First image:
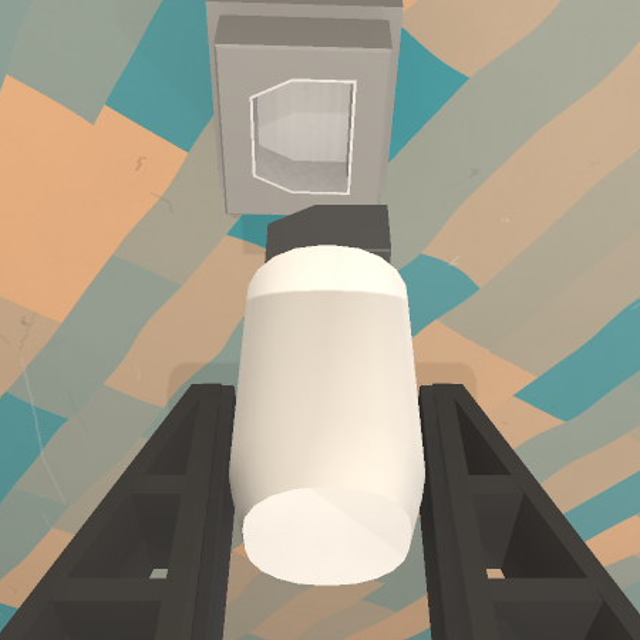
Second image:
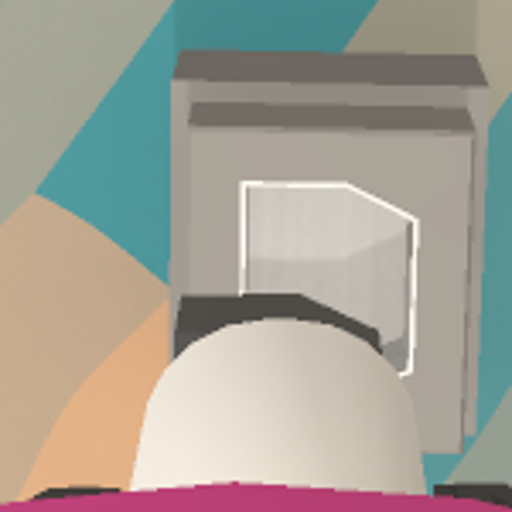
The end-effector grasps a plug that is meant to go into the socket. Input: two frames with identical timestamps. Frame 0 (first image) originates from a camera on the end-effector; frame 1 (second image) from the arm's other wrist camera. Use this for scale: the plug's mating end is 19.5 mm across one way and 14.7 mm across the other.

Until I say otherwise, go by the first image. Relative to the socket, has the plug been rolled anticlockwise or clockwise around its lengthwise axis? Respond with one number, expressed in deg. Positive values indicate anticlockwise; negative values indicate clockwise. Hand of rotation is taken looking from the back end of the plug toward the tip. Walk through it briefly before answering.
Across its tip, its midline runs from [270, 263] to [383, 263]
Matched to the socket, that would run from [270, 262] to [383, 265]
So it's rolled about 2° anticlockwise
Answer: 2

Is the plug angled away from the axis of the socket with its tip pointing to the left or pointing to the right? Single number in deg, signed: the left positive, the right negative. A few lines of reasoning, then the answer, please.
Tip at [327, 263]
30 mm back along its center line: [327, 454]
If it were straight, that would be at [327, 454]
The difference has a component of 0.0 px to the left
At about 9.63 px/mm, that's 0.0 / 9.63 = 0.0 mm
Its back end leans asin(0.0 / 30) = 0° that way
Answer: 0
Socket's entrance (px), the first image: [302, 139]
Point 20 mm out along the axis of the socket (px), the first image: [299, 219]
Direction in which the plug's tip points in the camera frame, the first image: [0.00, -0.70, 0.72]
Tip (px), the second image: [281, 417]
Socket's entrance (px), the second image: [327, 294]
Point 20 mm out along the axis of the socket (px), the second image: [331, 373]
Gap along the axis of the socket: 29.3 mm
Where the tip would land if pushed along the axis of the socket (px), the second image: [284, 293]
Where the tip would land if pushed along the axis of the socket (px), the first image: [327, 139]
